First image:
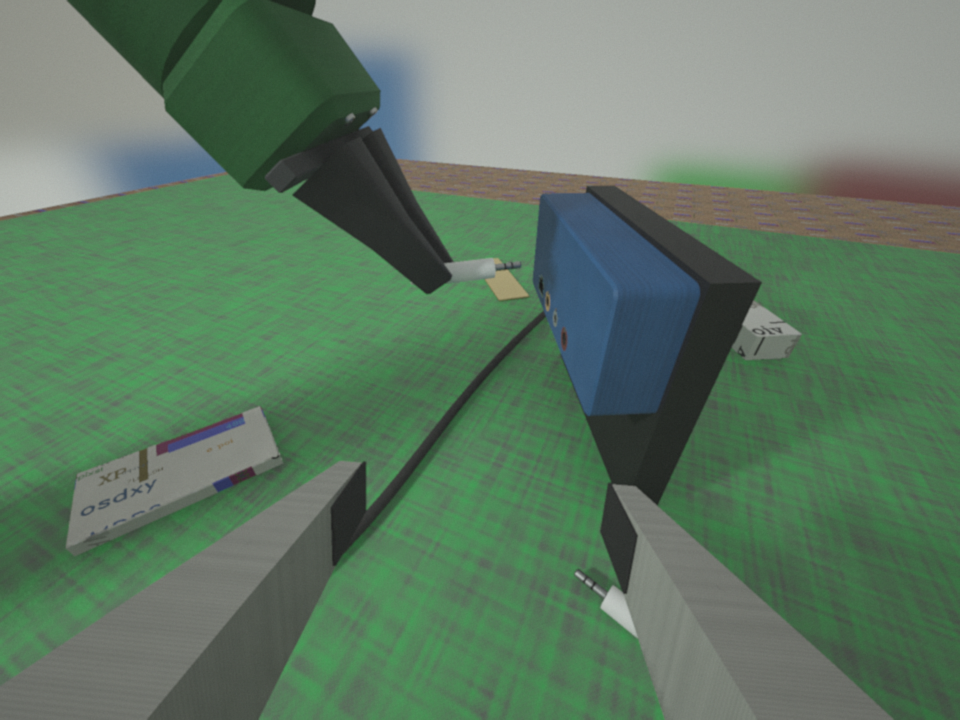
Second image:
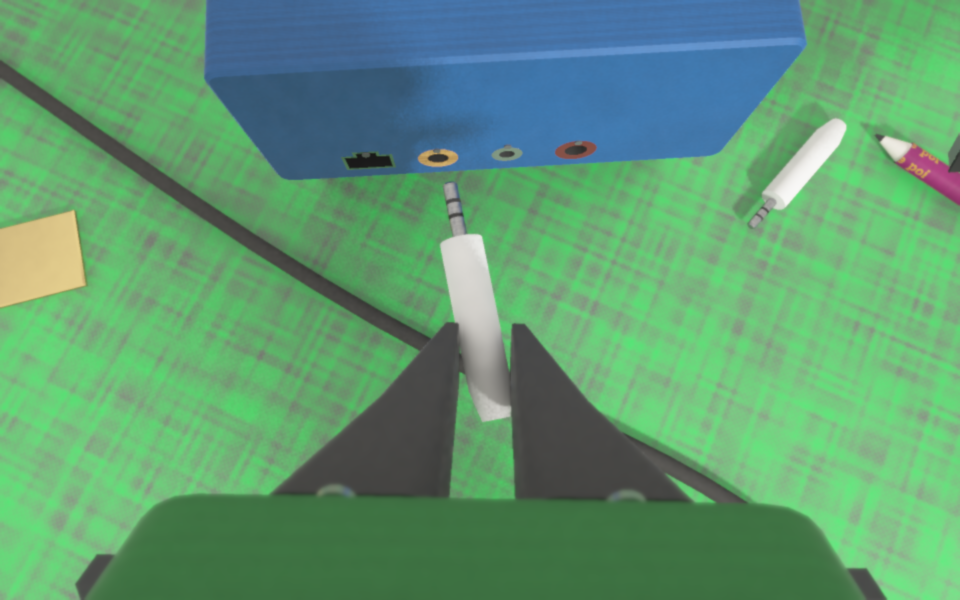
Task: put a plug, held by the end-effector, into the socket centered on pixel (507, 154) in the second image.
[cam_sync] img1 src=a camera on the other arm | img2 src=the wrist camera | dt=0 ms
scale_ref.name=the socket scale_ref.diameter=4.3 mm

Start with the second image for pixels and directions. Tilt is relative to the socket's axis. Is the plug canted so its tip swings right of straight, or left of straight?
Left
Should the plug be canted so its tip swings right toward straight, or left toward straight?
Right
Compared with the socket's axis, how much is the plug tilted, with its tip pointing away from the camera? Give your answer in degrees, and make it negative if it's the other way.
-3
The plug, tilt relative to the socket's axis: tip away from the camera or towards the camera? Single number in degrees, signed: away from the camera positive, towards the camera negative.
-3
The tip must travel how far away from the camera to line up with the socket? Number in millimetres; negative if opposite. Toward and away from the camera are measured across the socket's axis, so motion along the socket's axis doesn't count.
22.9
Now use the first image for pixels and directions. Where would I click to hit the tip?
[520, 264]
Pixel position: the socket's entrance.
[555, 318]
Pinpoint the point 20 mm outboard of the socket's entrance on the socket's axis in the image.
[515, 319]
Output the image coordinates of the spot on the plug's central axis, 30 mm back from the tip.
[461, 271]
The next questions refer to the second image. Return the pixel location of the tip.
[449, 183]
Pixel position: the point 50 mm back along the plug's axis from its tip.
[492, 397]
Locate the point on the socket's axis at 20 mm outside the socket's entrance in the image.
[512, 224]
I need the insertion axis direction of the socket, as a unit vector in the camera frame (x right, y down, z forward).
[-0.06, -0.98, 0.20]
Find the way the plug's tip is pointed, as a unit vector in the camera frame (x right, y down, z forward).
[-0.20, -0.97, 0.15]
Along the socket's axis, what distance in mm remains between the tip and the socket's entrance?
16.8 mm
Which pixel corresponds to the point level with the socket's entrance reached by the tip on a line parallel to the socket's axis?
[445, 116]
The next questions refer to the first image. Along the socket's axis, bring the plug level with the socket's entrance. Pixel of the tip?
[553, 263]
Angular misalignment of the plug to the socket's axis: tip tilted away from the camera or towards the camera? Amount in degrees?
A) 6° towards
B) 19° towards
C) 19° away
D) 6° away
D
